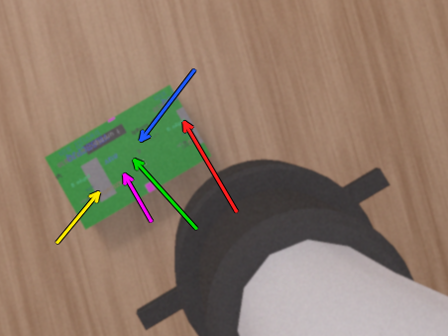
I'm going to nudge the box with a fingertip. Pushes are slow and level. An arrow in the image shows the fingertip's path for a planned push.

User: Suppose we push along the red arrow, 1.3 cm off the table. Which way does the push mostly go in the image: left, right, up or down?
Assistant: up

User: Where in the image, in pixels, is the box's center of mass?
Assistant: (129, 155)

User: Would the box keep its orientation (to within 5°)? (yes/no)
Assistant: no
